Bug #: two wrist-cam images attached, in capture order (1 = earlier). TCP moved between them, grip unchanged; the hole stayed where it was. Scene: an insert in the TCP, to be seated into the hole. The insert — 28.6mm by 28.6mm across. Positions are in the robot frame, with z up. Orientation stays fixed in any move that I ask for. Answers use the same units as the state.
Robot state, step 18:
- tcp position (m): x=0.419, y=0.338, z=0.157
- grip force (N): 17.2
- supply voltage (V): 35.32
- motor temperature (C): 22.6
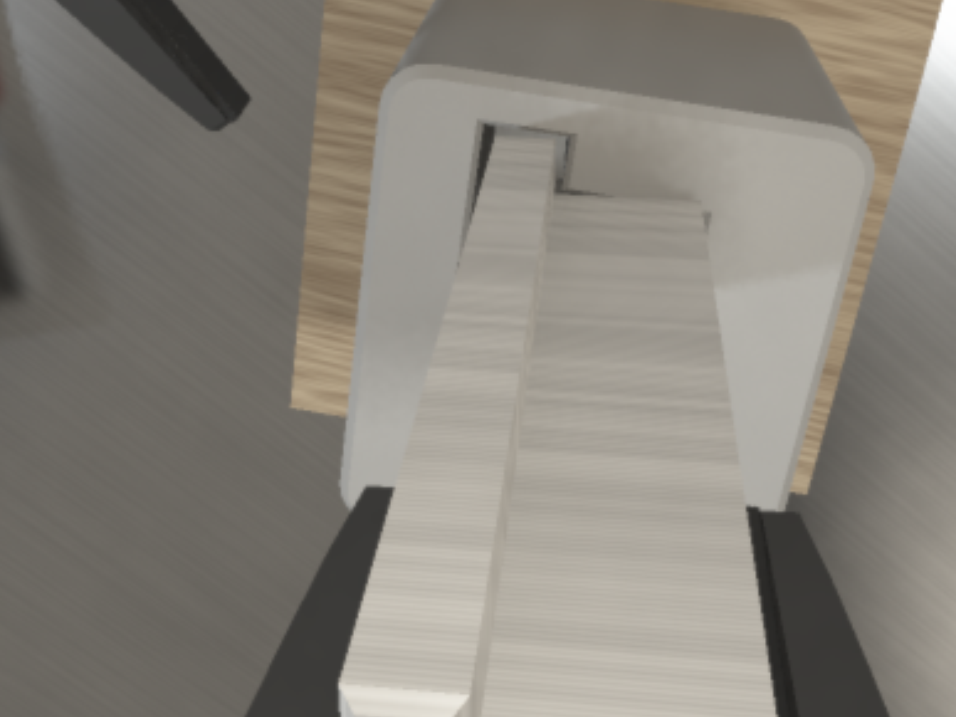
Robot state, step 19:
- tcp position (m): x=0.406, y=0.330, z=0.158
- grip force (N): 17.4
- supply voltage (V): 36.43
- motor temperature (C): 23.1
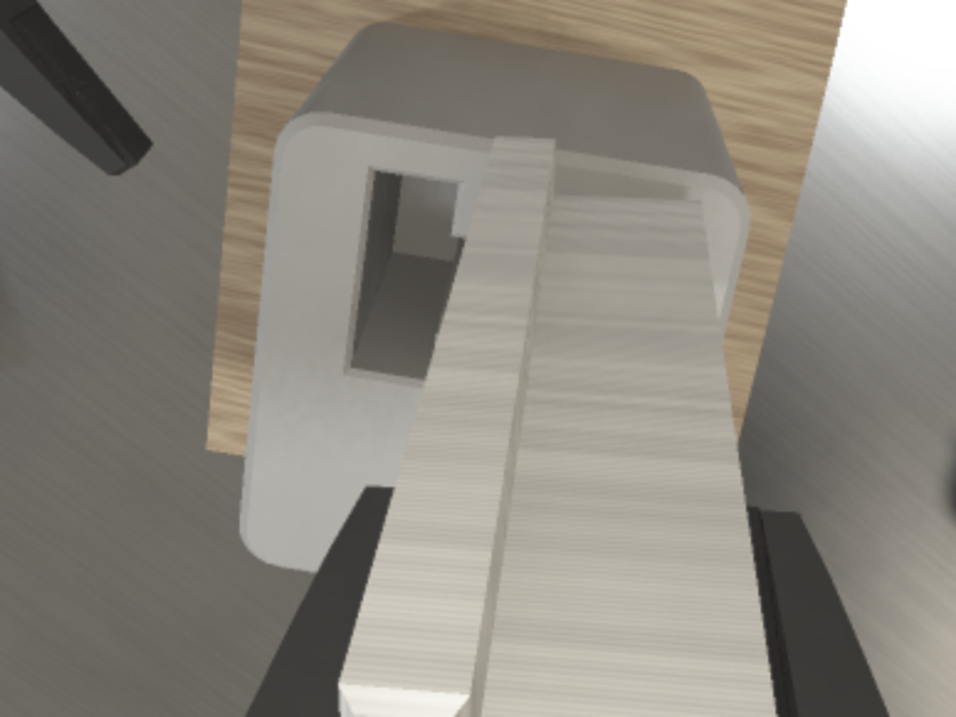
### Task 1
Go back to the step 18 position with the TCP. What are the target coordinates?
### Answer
x=0.419, y=0.338, z=0.157
